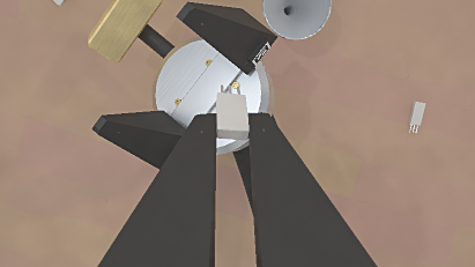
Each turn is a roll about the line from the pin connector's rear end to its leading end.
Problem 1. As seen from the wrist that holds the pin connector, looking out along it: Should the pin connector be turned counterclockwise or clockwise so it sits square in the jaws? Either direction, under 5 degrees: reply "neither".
counterclockwise
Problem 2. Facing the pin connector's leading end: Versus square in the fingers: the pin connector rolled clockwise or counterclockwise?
counterclockwise
